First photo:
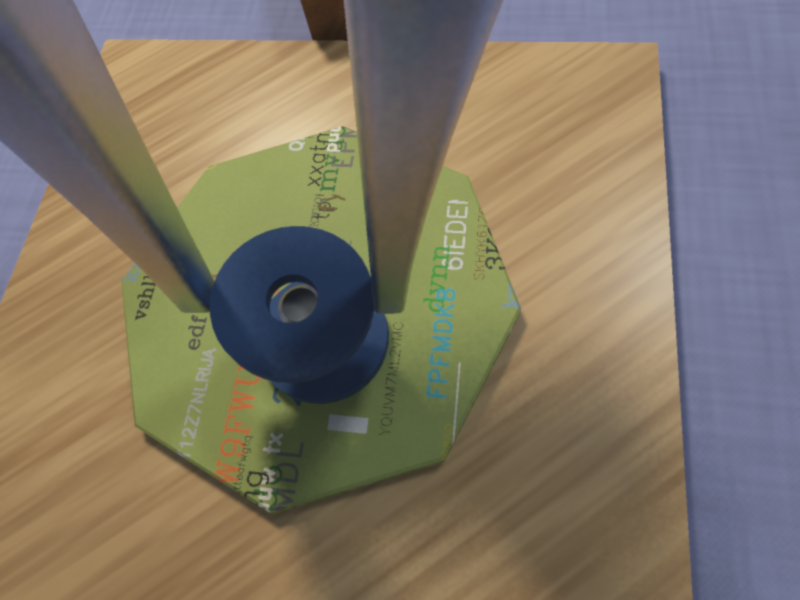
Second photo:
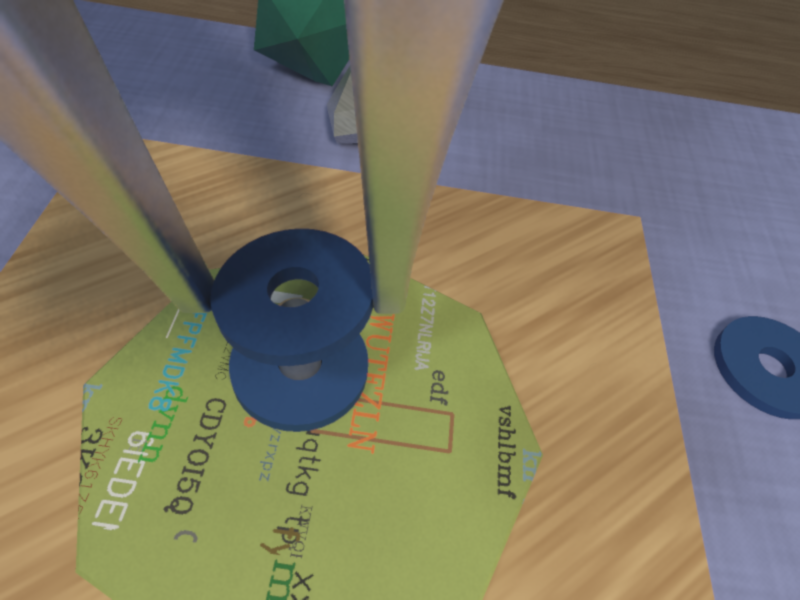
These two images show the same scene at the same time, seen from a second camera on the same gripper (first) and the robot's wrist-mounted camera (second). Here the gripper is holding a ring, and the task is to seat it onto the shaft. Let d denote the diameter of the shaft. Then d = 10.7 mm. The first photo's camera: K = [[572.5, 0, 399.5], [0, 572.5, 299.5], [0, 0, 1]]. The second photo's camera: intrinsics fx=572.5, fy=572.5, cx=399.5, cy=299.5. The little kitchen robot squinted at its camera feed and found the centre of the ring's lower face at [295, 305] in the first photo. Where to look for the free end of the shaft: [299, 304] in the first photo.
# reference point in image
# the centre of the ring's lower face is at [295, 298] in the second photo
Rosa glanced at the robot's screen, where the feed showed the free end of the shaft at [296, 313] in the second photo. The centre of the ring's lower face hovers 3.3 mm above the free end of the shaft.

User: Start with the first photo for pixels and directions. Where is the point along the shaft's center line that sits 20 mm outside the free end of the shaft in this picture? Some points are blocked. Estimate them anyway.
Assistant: [272, 266]
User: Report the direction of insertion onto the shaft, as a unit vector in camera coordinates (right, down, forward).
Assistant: [0.10, 0.38, 0.92]
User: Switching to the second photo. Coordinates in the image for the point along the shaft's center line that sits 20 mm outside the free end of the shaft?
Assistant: [291, 255]
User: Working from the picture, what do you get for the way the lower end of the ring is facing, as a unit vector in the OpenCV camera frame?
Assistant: [0.00, 0.61, 0.79]
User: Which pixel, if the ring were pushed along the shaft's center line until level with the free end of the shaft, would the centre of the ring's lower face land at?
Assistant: [296, 307]
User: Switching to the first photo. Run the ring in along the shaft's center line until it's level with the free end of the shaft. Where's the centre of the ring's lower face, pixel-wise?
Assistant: [299, 310]
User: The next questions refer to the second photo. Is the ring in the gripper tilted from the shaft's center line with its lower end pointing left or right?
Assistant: Right
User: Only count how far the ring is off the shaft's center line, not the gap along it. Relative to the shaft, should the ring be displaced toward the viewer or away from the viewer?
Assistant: Toward the viewer
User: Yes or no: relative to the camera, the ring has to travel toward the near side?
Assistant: Yes
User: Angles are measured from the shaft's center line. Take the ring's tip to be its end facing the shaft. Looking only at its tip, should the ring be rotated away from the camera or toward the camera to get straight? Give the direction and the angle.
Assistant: Away from the camera, 1.7°
